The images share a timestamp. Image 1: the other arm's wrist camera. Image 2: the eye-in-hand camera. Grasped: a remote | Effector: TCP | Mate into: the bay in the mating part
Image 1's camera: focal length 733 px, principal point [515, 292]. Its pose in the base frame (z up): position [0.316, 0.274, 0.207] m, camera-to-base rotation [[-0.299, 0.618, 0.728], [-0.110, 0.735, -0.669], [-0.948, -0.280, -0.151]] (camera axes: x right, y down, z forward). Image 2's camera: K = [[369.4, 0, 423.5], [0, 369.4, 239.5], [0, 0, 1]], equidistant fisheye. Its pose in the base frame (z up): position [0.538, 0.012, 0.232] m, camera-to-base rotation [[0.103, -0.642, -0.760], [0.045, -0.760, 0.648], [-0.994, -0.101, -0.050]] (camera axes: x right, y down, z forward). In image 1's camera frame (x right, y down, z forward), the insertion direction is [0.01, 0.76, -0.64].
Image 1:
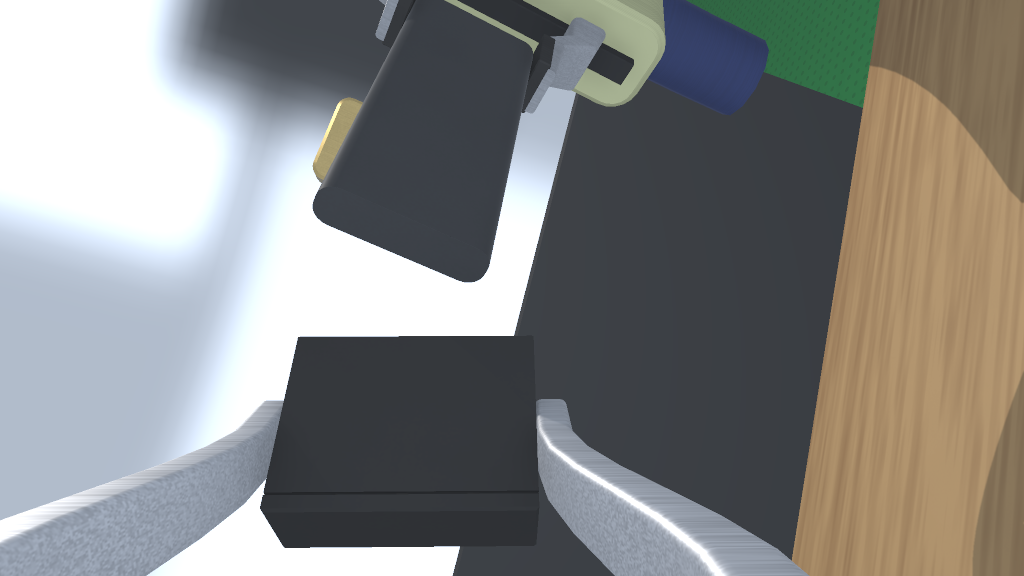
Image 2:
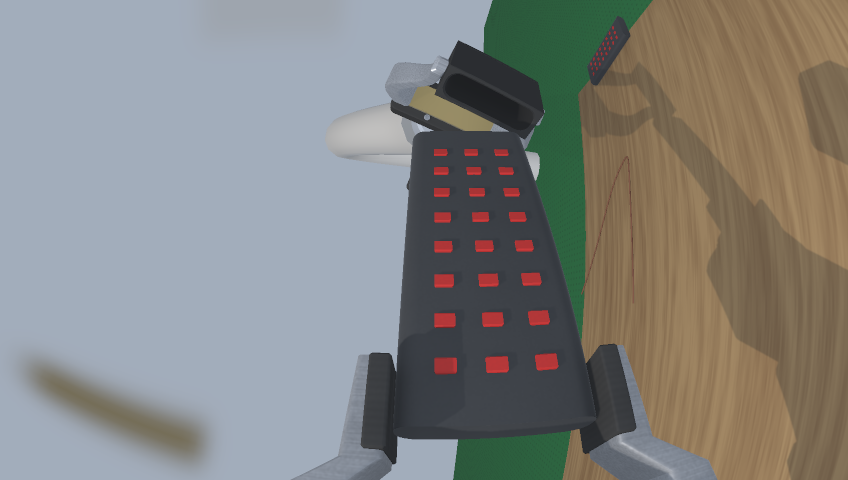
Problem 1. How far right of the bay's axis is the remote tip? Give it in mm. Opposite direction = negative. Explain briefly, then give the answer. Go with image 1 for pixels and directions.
Tip at [402, 236], bay at [420, 359]
Gap along the axis ≈ 32.3 mm
Pushed straight in, it lands at [389, 340]
Its miss has a component of 32.0 px left
Scale that way ≈ 4.46 px/mm
Offset = 32.0 / 4.46 = 7.2 mm
So: -7.2

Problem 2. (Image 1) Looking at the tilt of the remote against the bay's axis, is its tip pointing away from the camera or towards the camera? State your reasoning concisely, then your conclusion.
Tip at [402, 236]
50 mm back along its center line: [439, 130]
If it were straight, that would be at [417, 115]
The difference has a component of 10.2 px away from the camera
At about 2.74 px/mm, that's 10.2 / 2.74 = 3.7 mm
Its rear end leans asin(3.7 / 50) = 4° that way, so its tip points towards the camera
So: Towards

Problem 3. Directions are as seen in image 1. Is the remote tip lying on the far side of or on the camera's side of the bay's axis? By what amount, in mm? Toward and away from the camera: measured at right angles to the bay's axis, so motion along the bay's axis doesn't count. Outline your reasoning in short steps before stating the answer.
Image 1: tip at [402, 236], bay at [420, 359]
Image 2: tip at [467, 144], bay at [490, 103]
Let g be the gap along the axis, d the offset away from image 1's camera, and s the offset to the right in image 1
s ≈ -7.2 mm
In image 1 it looks 30.1 mm out along the axis: 0.82 g - 0.57 d - 0.01 s = 30.1
In image 2 it looks 18.1 mm out along the axis: 0.45 g - 0.86 d + 0.25 s = 18.1
Solving: g = 32.3 mm, d = -6.3 mm
So: 6.3 mm to the camera's side

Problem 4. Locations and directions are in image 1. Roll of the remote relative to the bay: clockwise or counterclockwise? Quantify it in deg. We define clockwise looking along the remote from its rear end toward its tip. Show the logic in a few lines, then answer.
Across its tip, its midline runs from [314, 198] to [485, 272]
Matched to the bay, that would run from [312, 229] to [493, 244]
So it's rolled about 25° counterclockwise
So: 25° counterclockwise
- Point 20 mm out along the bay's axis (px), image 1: [425, 292]
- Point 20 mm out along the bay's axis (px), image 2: [488, 123]
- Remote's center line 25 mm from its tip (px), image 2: [472, 179]
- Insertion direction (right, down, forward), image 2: [0.17, -0.74, 0.65]
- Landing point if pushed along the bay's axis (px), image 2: [472, 109]

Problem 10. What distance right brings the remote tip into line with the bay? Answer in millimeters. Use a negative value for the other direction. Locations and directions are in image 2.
8.4

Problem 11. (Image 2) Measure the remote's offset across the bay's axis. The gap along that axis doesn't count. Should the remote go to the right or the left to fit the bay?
It should go to the right.
